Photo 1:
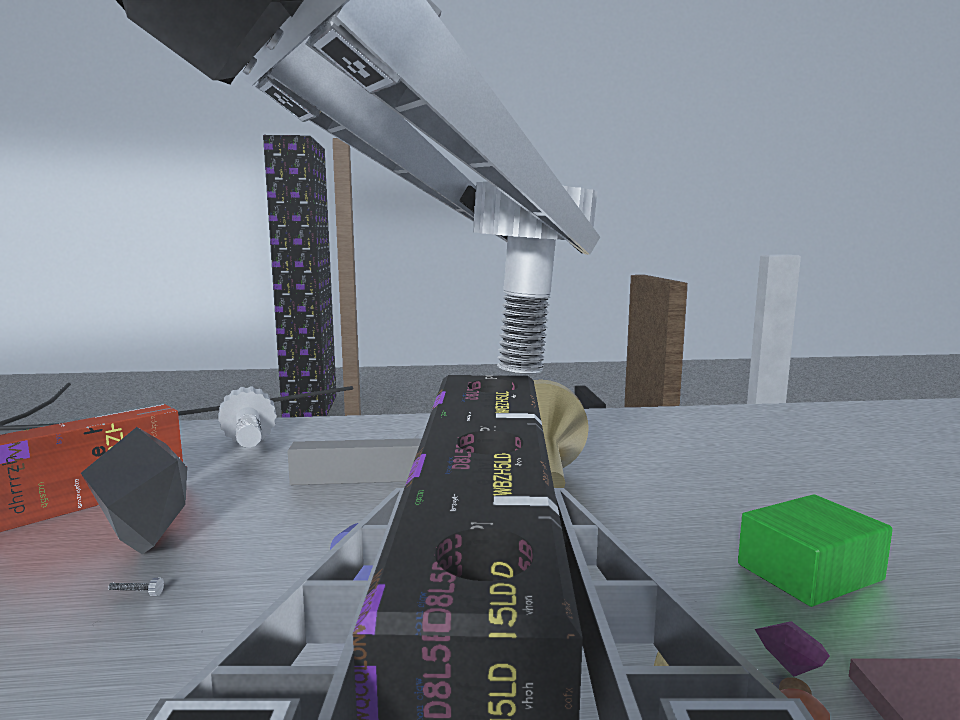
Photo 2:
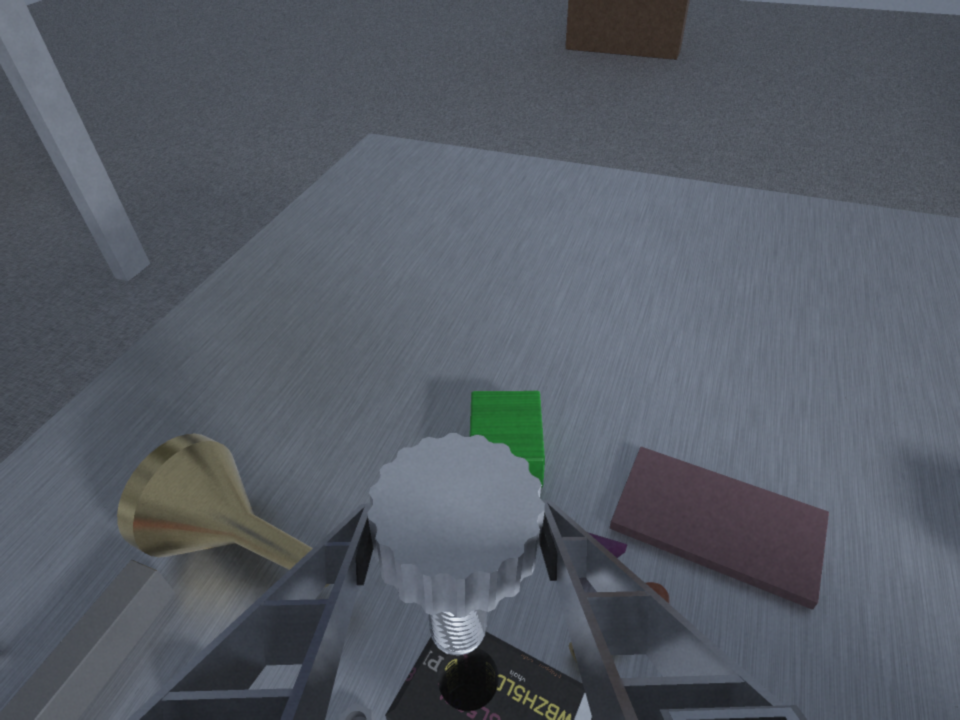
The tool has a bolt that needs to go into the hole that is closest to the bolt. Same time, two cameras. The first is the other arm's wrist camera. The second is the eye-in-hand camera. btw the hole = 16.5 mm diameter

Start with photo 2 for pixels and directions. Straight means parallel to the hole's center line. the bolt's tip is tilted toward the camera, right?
yes
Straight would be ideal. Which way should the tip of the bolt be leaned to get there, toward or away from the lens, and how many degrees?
Away from the lens, 4°
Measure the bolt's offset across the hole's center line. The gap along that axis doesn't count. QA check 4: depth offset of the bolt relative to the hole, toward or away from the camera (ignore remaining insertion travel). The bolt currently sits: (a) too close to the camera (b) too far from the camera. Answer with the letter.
b
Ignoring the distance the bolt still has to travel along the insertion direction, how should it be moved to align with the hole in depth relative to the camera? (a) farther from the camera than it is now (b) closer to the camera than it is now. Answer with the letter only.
b
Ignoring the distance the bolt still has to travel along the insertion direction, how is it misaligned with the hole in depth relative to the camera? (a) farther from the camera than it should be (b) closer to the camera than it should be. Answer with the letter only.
a
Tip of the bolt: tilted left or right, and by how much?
Left by 2°
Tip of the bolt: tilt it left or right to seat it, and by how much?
Right by 2°
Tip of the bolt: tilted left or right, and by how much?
Left by 2°
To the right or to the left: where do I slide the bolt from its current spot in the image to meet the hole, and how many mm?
To the right, 2.0 mm
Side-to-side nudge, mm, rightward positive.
2.0 mm
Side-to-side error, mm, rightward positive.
-2.0 mm
